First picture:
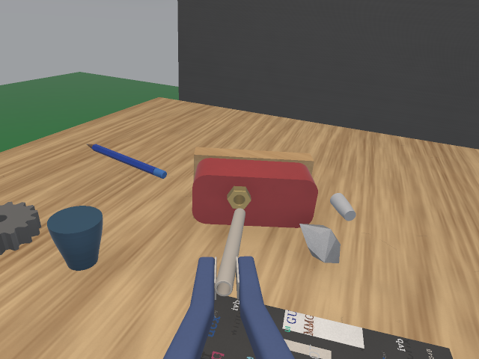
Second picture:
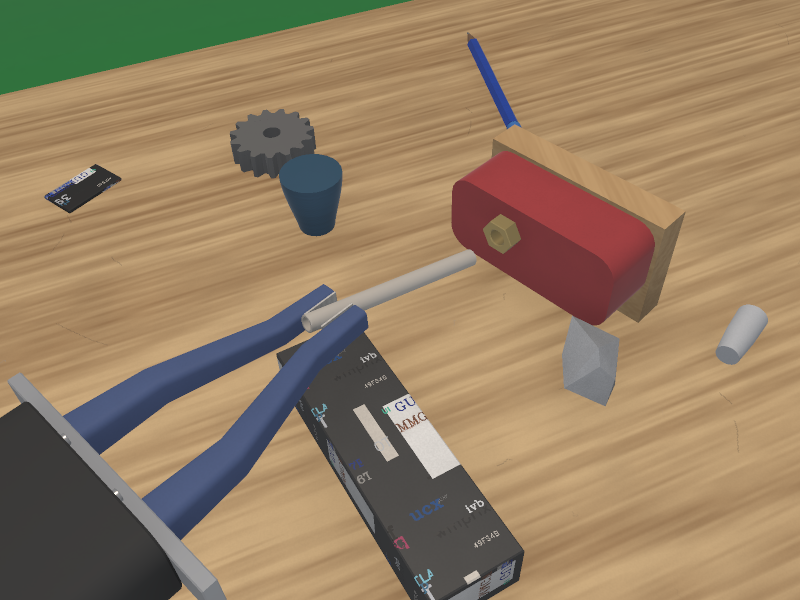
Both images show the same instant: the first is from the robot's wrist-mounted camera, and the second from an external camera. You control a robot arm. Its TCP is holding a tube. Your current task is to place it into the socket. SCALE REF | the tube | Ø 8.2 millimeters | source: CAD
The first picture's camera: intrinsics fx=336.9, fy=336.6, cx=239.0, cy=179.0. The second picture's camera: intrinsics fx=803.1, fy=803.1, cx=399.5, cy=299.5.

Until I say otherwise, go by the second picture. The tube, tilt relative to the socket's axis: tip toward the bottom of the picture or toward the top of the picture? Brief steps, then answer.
Tip at (470, 257)
50 mm back along its center line: (388, 290)
If it were straight, that would be at (395, 313)
The difference has a component of 22.6 px toward the top of the picture
At about 2.26 px/mm, that's 22.6 / 2.26 = 10.0 mm
Its back end leans asin(10.0 / 50) = 12° that way, so its tip points toward the bottom of the picture
=> Down
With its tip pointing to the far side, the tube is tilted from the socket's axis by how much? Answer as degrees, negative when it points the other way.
6
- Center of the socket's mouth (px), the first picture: (239, 200)
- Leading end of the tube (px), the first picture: (239, 213)
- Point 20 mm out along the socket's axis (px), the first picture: (239, 214)
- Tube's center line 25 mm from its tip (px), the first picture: (236, 227)
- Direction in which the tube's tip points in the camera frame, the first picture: [0.08, -0.26, 0.96]
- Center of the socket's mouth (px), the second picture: (496, 238)
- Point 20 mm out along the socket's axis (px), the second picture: (469, 258)
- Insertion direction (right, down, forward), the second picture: [0.71, -0.52, 0.47]
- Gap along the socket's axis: 19.0 mm
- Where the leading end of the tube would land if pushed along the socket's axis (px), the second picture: (496, 237)
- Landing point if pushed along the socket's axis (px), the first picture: (239, 200)
